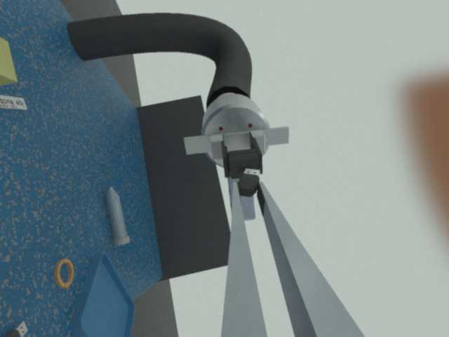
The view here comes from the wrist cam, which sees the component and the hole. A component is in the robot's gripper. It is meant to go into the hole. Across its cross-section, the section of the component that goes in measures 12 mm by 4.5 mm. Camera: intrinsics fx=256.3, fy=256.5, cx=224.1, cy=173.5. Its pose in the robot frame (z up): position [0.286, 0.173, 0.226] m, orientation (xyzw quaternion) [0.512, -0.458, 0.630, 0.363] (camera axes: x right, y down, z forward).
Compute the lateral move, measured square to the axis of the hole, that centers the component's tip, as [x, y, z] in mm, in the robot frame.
[-1.6, -2.6, -5.6]
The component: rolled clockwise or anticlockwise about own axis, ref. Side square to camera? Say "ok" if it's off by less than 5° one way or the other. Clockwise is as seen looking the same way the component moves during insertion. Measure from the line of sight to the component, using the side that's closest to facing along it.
anticlockwise
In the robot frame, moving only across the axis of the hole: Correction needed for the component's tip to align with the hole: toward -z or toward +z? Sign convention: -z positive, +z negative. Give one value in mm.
6
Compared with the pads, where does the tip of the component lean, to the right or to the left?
right
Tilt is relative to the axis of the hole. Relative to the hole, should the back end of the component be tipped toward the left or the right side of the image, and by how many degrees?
Toward the right side, 17 degrees
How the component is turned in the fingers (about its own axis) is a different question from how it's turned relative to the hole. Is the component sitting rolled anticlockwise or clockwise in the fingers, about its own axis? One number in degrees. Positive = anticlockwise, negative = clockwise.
0
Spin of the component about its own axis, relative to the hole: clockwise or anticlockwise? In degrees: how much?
5° clockwise
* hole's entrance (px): (244, 168)
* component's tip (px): (252, 171)
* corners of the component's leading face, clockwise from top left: (245, 168), (260, 170), (259, 174), (245, 173)
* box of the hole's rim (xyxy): [237, 165, 251, 172]
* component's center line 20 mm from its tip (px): (248, 183)
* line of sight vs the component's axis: 29°
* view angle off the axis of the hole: 28°
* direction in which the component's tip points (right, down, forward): [0.26, -0.47, 0.84]
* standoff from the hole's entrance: 13 mm
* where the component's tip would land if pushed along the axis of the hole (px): (250, 164)
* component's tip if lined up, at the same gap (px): (246, 175)
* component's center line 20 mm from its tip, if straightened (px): (256, 183)
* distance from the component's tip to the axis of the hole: 6 mm
